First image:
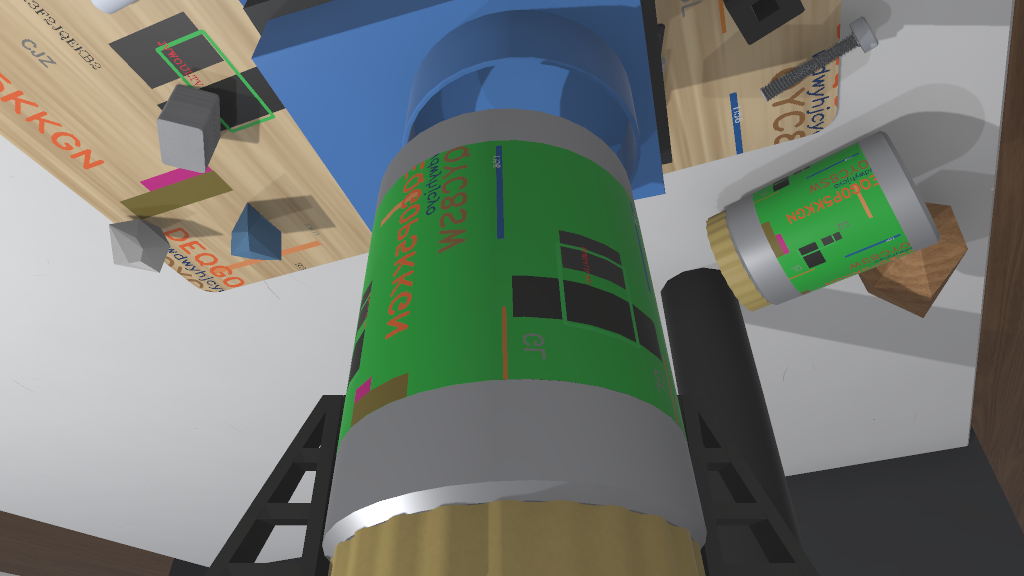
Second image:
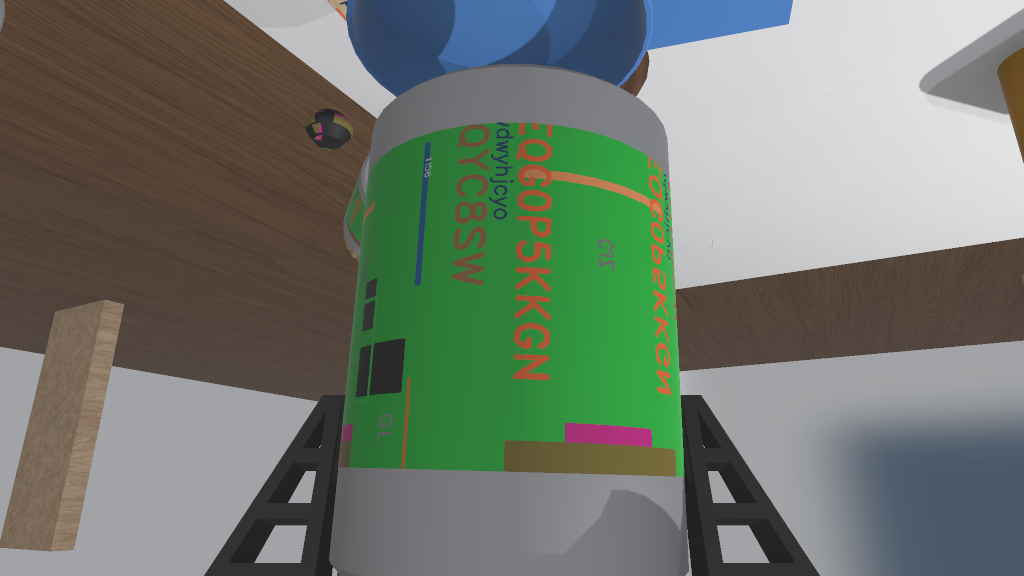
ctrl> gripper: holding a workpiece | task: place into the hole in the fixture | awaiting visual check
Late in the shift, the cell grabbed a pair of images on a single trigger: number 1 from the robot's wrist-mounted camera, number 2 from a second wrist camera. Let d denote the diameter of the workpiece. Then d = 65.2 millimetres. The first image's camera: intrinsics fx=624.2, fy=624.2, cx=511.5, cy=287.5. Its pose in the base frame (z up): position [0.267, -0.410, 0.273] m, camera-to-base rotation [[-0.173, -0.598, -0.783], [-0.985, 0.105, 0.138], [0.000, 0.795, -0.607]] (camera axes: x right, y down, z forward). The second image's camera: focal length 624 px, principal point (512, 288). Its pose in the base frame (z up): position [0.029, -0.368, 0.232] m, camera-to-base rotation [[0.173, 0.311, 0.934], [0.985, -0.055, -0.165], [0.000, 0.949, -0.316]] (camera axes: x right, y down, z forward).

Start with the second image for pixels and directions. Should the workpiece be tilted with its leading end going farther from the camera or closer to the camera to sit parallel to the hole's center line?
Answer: Farther
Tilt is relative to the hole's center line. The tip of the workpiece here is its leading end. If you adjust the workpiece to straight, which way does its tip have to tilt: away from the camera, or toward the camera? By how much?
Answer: Away from the camera, 2 degrees
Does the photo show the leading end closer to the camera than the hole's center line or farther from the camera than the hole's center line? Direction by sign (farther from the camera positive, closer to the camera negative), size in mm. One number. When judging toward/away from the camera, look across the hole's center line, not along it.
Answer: 6
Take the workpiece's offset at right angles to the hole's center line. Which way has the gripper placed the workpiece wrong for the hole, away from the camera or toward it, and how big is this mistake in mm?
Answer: Away from the camera, 6 mm.
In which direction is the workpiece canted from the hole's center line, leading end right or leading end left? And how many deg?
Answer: 2 deg right
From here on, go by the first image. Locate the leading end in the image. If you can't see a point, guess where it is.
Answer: (505, 210)
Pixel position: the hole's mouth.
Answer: (521, 164)
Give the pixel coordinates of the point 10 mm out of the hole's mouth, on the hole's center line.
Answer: (521, 188)
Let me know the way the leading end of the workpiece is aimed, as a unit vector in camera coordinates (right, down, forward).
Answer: [-0.03, -0.77, 0.63]
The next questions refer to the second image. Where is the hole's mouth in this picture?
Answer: (500, 43)
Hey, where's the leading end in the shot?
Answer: (519, 148)
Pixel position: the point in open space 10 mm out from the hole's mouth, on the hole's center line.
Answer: (500, 80)
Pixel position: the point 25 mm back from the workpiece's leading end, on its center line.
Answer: (516, 252)
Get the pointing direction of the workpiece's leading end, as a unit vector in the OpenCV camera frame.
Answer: [0.03, -0.96, 0.28]
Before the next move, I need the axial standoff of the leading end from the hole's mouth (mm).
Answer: 24
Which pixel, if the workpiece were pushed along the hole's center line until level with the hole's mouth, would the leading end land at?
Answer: (519, 59)
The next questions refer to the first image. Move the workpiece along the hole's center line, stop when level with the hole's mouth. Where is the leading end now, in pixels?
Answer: (506, 149)
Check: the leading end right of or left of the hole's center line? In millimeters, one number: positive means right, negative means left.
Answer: -4
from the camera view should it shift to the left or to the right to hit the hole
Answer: to the right
